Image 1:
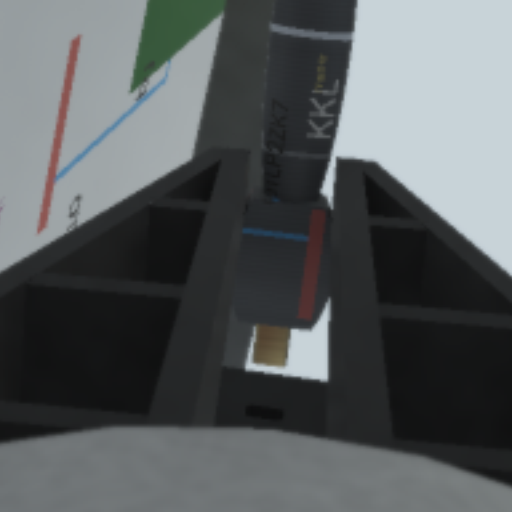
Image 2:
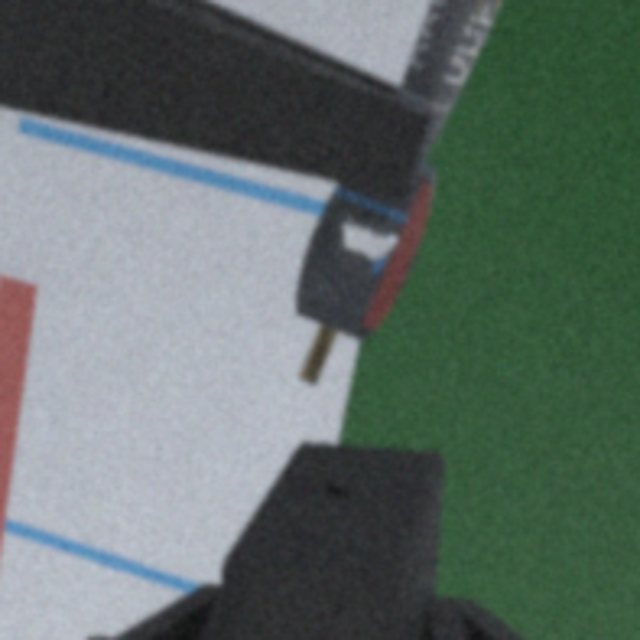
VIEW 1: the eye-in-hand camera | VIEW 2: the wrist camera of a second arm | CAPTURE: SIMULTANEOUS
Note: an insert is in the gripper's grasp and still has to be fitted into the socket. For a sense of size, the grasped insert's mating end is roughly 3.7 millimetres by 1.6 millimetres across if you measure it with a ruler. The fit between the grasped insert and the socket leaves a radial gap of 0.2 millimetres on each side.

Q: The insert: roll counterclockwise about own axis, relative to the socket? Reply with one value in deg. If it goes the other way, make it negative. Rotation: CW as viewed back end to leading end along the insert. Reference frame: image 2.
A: 3
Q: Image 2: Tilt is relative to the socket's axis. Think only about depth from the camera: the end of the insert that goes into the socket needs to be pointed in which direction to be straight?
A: Toward the camera
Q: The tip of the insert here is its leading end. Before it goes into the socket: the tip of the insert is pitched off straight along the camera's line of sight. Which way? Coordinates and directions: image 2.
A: Away from the lens
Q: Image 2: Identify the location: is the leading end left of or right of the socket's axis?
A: Left
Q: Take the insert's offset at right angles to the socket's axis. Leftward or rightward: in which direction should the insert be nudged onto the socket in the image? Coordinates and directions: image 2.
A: Rightward
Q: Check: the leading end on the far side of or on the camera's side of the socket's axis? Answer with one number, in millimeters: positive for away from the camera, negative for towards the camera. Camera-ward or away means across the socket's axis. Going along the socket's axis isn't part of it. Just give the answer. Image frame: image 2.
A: 0.2
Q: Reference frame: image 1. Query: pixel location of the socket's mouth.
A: (264, 411)
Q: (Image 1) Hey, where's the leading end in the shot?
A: (269, 363)
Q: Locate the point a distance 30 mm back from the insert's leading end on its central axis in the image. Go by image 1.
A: (304, 89)
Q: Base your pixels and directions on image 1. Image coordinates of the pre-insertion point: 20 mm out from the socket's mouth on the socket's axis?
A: (278, 266)
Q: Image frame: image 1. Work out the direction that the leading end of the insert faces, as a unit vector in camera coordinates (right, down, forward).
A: [-0.11, 0.97, 0.21]
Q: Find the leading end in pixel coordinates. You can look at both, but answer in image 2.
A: (308, 377)
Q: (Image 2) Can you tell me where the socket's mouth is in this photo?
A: (337, 491)
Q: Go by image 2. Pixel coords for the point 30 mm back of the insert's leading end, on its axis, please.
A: (460, 15)
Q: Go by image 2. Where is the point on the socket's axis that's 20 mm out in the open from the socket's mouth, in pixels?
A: (350, 243)
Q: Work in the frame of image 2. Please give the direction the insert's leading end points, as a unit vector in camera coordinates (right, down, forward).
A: [-0.36, 0.87, 0.35]
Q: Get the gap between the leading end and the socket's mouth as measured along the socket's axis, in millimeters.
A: 9.2 mm
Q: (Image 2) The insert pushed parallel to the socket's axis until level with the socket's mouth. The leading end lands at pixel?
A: (303, 489)
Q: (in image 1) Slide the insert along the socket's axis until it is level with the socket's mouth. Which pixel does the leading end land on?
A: (262, 428)
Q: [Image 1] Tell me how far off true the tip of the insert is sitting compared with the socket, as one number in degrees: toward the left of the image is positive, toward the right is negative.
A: 2°
